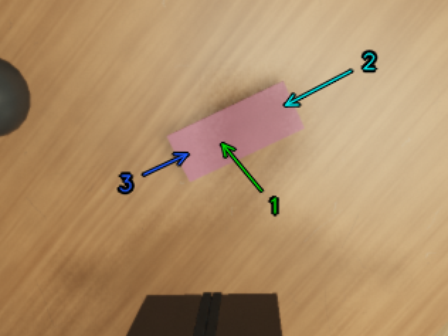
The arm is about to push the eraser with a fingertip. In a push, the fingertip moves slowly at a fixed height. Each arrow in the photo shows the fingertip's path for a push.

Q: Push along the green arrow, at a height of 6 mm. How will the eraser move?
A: It slides, and turns clockwise by about 25° (seen from above).
